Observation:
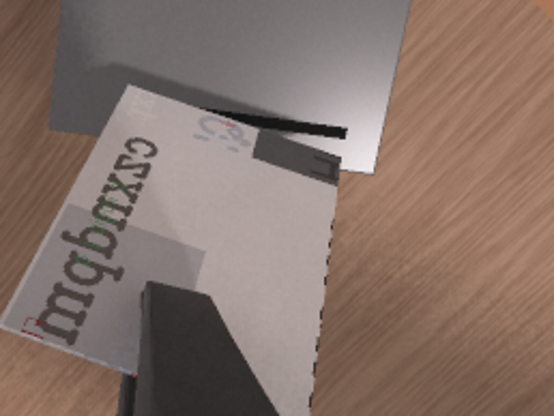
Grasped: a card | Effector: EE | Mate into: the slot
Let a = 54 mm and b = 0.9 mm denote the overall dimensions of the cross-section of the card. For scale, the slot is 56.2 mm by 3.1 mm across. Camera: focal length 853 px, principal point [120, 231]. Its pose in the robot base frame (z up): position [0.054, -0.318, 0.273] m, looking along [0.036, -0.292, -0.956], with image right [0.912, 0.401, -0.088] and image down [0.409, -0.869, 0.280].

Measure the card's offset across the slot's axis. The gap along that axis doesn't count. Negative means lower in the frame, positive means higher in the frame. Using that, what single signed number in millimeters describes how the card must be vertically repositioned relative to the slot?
-2 mm
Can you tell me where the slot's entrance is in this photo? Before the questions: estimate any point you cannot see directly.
[238, 118]
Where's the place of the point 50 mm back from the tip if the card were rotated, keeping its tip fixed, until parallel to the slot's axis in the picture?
[244, 163]
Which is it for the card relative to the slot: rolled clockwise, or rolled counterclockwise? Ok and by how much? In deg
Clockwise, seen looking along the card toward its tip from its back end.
Clockwise, 10°
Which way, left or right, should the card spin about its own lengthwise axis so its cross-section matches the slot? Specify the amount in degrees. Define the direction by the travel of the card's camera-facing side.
Left, 10°
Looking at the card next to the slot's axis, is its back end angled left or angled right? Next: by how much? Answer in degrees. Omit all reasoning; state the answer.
Left, 10°
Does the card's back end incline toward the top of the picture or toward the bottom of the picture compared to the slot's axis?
Down
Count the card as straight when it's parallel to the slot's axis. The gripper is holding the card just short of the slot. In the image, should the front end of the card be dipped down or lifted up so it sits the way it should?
down
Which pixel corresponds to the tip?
[233, 121]
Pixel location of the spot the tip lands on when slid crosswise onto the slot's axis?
[241, 129]
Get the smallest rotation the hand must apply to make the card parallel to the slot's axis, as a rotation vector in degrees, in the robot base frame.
[-24, 1, 0]
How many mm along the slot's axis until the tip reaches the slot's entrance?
Can't tell exactly from nearly end-on: about 3 to 27 mm. A side view would help.
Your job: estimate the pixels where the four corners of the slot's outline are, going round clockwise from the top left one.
[132, 98], [347, 127], [345, 139], [131, 110]
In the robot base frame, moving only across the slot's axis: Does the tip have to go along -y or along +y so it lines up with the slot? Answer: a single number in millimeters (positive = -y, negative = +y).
1
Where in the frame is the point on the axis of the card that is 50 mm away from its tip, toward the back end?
[192, 247]
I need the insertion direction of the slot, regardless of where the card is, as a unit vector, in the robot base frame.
[0.00, 0.00, -1.00]
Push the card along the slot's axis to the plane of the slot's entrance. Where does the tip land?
[231, 111]
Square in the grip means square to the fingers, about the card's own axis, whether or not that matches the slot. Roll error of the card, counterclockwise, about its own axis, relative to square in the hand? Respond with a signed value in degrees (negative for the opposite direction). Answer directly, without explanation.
0
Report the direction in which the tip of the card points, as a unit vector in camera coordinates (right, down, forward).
[0.26, -0.60, 0.76]
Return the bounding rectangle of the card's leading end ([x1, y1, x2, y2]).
[133, 85, 336, 157]
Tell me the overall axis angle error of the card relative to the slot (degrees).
24°
